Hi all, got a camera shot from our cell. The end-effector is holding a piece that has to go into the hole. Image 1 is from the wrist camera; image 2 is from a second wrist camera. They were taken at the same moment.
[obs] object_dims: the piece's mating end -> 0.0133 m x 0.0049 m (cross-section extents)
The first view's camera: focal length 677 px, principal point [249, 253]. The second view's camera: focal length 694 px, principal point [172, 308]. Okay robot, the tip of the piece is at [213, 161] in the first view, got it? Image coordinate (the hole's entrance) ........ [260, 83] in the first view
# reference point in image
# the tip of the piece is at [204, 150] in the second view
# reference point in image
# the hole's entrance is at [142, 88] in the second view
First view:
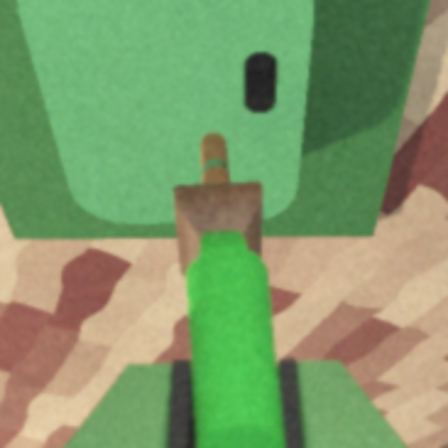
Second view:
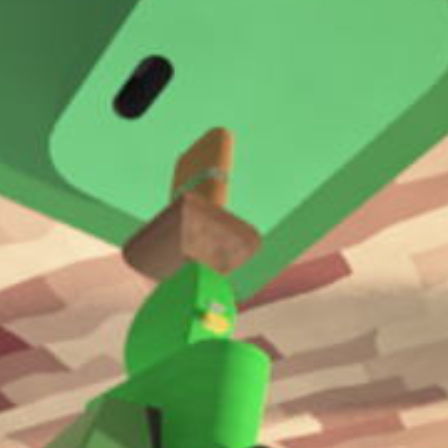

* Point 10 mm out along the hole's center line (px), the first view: [261, 117]
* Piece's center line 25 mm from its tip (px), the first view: [221, 249]
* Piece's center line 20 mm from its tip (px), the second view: [189, 244]
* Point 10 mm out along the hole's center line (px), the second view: [141, 123]
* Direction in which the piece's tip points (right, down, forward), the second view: [0.13, -0.84, 0.52]
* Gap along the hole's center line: 0.016 m
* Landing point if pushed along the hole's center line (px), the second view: [199, 92]
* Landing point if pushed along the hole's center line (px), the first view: [214, 104]

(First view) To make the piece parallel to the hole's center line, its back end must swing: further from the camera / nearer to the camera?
Further

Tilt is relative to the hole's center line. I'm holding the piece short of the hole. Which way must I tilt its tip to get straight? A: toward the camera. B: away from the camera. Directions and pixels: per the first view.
A

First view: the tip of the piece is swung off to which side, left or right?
left

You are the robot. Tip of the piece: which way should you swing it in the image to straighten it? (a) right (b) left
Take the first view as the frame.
a

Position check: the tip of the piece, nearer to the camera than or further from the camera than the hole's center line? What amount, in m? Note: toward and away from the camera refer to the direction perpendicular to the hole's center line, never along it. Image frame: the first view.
0.005 m further

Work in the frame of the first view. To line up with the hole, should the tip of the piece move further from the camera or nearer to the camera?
Nearer
